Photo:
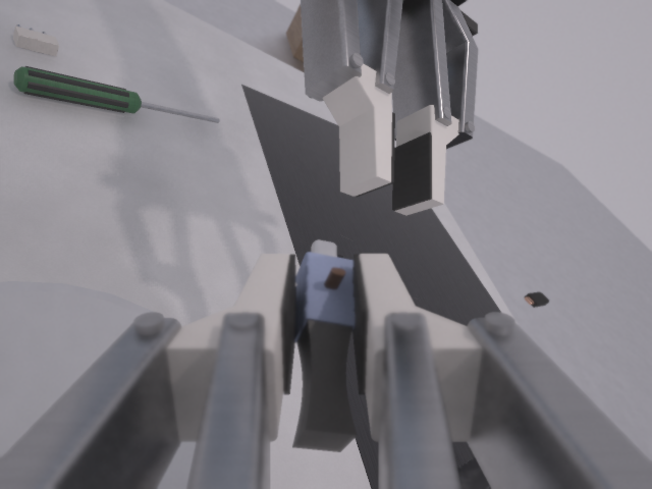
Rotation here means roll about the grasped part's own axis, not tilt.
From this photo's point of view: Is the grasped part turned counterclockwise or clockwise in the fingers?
Clockwise

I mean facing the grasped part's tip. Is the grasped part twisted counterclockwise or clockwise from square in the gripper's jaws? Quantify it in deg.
Counterclockwise, 17°

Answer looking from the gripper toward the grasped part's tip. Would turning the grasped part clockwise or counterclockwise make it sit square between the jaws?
Counterclockwise

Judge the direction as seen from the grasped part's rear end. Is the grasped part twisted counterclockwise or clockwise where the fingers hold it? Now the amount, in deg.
Clockwise, 17°
